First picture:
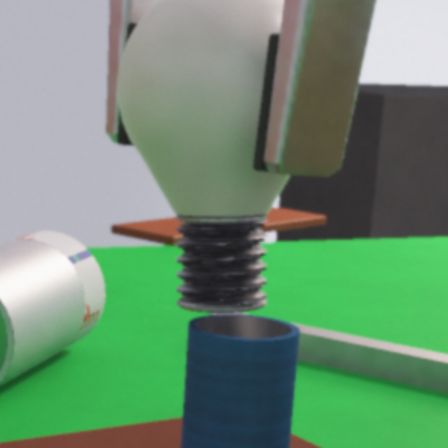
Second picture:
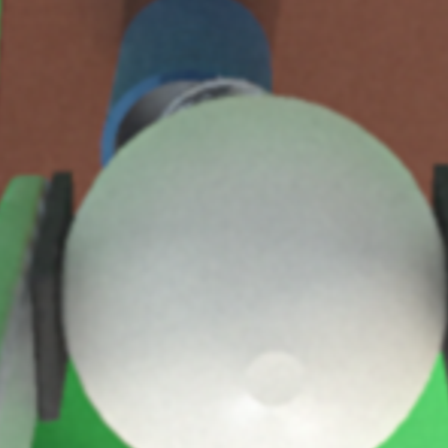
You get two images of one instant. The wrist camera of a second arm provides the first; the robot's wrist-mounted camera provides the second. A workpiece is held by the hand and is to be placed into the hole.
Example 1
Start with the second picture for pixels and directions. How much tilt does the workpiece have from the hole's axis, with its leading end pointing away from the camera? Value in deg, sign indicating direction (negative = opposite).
1

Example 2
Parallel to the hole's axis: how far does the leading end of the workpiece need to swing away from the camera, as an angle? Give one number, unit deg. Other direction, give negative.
-1

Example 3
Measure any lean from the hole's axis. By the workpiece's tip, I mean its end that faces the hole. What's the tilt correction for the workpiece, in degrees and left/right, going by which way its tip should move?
5° right

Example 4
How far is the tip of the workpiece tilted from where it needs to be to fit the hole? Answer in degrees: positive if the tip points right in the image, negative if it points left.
-5°

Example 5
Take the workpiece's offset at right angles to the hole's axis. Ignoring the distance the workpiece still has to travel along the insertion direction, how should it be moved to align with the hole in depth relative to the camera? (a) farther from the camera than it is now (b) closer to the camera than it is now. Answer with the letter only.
a

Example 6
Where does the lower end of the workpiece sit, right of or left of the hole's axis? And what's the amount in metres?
0.004 m right

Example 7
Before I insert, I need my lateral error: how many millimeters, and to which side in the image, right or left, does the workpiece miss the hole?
4 mm, right
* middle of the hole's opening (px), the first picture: (243, 326)
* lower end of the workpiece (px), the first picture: (221, 306)
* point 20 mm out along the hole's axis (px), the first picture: (252, 216)
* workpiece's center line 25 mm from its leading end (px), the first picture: (221, 166)
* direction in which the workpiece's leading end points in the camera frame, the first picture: [0.01, 0.97, 0.25]
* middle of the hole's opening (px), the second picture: (188, 152)
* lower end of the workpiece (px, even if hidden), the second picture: (223, 145)
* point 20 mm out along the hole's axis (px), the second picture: (182, 222)
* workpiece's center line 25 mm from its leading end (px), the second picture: (242, 232)
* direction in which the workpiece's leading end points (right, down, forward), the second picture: [-0.11, -0.22, 0.97]
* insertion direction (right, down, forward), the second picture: [-0.03, -0.24, 0.97]
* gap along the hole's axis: 0.003 m
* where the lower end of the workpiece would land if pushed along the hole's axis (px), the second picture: (223, 135)
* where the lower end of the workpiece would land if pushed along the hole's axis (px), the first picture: (220, 322)

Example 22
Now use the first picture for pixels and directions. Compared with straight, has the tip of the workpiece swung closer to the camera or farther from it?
closer
